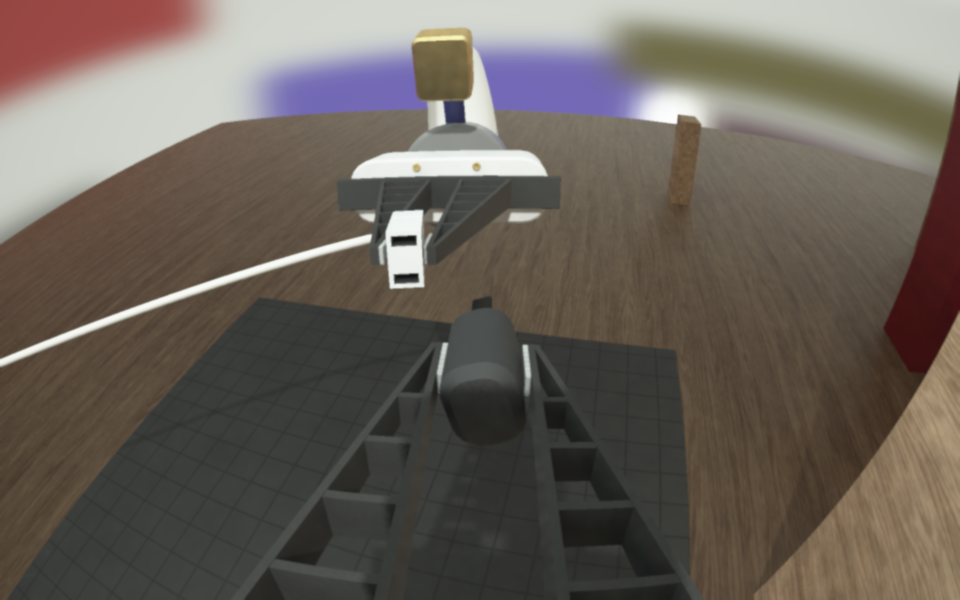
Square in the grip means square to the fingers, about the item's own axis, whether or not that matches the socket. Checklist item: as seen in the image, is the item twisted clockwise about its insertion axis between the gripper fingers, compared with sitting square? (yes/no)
No
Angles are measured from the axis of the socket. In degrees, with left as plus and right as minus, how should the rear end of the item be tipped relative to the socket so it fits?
-7°
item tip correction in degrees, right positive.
-7
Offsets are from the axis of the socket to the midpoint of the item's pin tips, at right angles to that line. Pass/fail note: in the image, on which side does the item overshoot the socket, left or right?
Right
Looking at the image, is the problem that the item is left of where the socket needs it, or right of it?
It's right of it.
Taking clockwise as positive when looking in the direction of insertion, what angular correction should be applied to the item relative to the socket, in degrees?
15°
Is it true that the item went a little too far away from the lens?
Yes
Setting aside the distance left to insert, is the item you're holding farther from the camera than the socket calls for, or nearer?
Farther
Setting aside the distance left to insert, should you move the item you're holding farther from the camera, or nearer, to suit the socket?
Nearer
